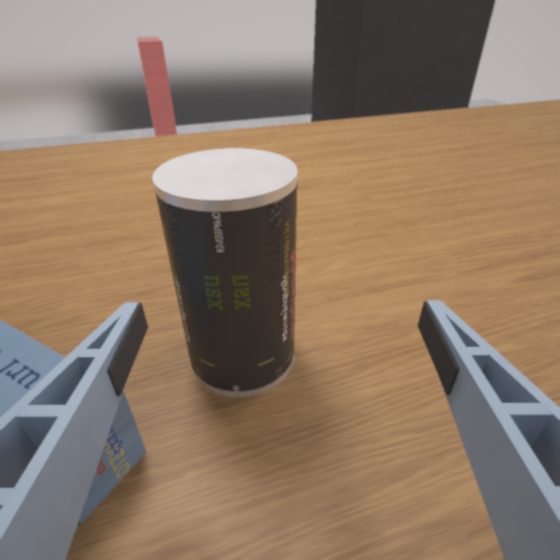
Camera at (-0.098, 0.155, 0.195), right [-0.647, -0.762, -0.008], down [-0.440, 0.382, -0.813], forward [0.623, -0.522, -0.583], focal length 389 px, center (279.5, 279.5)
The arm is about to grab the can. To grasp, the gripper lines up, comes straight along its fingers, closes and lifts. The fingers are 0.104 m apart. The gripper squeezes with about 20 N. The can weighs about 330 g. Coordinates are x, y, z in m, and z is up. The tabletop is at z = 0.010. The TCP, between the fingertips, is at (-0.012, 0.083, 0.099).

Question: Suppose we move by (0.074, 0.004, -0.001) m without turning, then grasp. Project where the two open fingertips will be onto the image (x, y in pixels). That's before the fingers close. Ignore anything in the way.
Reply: (73, 244) and (283, 243)

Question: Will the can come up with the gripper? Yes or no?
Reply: No

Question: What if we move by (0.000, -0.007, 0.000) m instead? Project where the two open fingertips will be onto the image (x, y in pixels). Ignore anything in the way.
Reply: (161, 307) and (430, 305)

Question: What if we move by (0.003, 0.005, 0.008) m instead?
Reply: (124, 299) and (409, 297)

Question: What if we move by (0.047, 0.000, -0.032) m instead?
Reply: (118, 317) and (326, 316)

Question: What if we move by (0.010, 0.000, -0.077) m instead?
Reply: (168, 419) and (372, 418)

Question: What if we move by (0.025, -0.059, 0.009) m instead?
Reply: (233, 222) and (449, 221)

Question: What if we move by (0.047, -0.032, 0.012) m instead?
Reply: (161, 217) and (378, 216)

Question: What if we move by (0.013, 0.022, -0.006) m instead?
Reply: (79, 335) and (353, 333)

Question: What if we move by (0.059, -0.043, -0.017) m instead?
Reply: (179, 252) and (366, 251)
